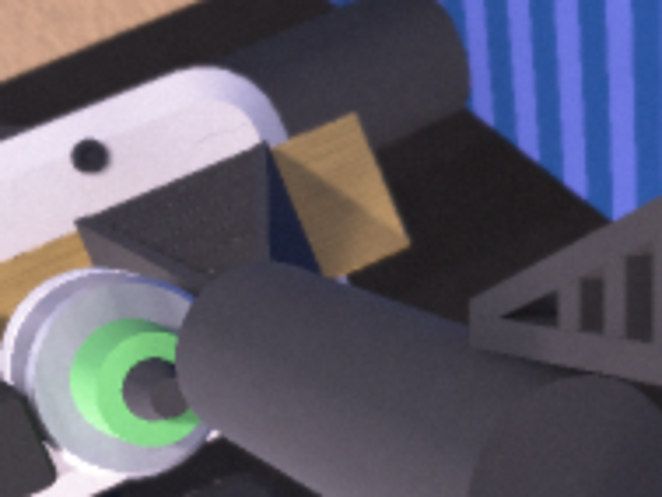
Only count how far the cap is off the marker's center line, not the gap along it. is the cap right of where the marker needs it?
yes

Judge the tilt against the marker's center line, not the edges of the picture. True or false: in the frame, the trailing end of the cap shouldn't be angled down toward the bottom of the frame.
True

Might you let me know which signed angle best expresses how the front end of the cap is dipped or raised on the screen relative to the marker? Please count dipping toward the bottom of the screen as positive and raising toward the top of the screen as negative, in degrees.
-7°

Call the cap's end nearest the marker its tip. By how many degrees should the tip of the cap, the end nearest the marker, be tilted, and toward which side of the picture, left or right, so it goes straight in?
10° to the right

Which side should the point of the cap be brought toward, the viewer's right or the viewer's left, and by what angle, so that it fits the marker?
The viewer's right, 10°

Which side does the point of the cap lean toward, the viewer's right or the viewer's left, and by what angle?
The viewer's left, 10°

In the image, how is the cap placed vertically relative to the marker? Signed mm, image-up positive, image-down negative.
+4 mm

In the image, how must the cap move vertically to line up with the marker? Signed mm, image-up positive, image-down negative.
-4 mm
